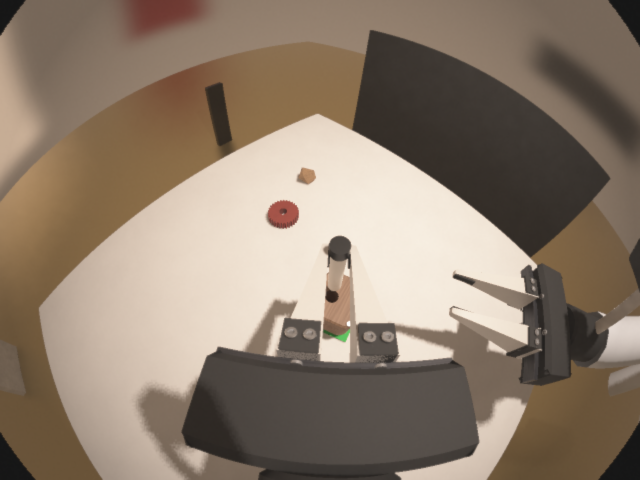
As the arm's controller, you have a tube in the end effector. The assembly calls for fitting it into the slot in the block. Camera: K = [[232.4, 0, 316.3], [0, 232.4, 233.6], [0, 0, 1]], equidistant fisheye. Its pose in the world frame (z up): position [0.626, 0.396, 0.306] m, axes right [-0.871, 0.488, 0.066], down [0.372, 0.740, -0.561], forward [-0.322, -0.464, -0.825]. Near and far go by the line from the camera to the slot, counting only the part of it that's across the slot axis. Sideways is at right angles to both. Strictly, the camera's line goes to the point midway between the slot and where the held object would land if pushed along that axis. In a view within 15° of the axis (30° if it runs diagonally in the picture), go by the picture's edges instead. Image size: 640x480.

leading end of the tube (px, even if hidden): (334, 285)
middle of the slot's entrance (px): (331, 296)
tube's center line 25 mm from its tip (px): (336, 273)
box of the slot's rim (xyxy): [324, 289, 338, 302]
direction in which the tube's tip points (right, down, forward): [0.01, 0.57, 0.82]
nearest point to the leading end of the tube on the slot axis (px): (334, 290)
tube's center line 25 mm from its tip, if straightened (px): (338, 274)
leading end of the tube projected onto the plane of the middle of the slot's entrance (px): (332, 291)
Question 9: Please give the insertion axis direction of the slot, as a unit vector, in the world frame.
[0.00, 0.00, -1.00]
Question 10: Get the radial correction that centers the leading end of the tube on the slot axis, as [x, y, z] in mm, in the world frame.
[3.1, 4.2, 0.0]
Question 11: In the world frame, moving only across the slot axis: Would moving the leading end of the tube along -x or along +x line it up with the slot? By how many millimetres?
3.1 mm +x
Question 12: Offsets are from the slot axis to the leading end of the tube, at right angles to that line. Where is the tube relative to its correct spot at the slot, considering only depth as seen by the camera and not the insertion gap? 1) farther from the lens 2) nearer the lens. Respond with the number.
1
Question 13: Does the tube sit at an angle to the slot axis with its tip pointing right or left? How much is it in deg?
4.4° right
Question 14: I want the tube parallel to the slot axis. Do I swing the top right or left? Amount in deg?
4.4° right
